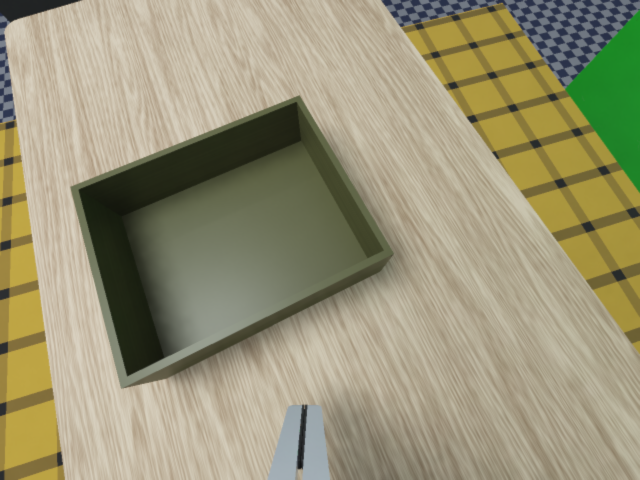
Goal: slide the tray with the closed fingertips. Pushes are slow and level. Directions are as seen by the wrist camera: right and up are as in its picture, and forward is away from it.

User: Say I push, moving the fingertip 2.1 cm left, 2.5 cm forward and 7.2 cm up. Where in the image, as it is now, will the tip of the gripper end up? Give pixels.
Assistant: (269, 257)

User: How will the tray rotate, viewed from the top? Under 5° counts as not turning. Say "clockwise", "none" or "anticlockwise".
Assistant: anticlockwise

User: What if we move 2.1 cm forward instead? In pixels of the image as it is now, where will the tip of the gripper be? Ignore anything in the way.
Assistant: (306, 387)

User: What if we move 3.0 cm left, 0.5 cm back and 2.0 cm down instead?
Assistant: (239, 458)

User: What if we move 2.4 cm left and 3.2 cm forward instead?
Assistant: (266, 378)

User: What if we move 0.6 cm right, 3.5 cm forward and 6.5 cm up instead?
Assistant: (318, 267)
